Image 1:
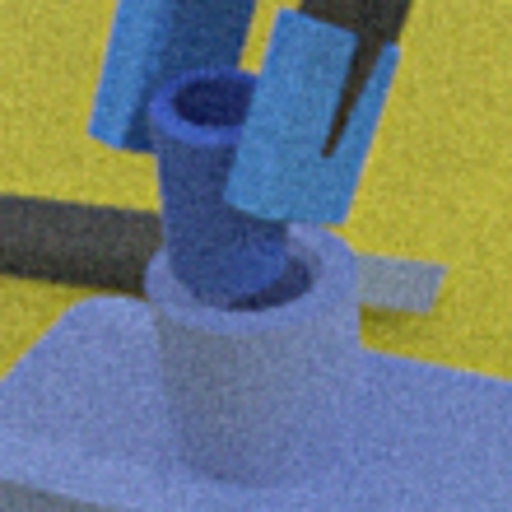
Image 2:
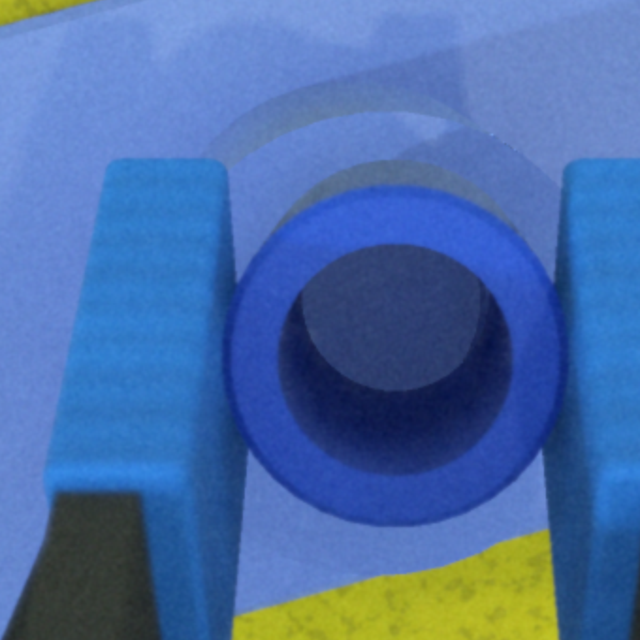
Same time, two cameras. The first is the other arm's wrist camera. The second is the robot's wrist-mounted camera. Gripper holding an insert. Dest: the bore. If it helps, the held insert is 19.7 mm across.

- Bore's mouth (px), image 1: (251, 271)
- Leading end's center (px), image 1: (228, 256)
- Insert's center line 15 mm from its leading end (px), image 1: (221, 173)
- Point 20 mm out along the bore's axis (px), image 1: (240, 154)
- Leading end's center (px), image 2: (395, 298)
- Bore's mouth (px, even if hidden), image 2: (384, 351)
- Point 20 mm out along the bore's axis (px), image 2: (414, 420)
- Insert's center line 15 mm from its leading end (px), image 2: (395, 330)
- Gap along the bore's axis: 5 mm
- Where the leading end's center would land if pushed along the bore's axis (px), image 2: (388, 286)
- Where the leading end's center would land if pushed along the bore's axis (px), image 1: (231, 284)
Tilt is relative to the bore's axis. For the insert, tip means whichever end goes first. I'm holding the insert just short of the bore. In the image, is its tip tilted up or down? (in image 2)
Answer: Down
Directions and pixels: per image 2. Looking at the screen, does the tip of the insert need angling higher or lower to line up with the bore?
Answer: Higher
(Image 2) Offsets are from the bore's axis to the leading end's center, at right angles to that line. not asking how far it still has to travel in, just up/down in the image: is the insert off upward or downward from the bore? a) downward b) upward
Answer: b
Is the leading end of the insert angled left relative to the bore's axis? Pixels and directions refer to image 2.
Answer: No
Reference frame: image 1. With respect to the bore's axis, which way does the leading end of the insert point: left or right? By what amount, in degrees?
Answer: 2° left
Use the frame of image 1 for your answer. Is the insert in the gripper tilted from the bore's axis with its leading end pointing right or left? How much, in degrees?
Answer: 2° left
